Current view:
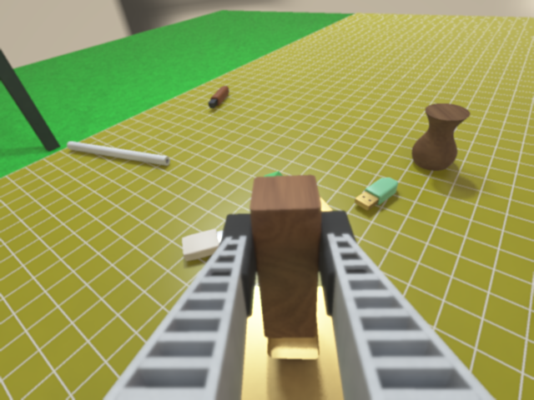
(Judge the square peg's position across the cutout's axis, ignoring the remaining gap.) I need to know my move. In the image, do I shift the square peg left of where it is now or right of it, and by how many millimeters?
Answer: Right of it, 1 mm
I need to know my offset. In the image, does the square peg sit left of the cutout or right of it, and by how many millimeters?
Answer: Left of it, 1 mm
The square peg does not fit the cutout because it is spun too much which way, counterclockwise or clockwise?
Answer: counterclockwise
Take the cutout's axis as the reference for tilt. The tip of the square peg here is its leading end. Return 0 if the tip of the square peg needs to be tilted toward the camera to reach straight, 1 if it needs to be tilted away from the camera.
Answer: 1
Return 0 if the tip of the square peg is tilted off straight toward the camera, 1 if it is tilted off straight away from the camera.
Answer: 0
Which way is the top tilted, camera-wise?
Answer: Away from the camera.
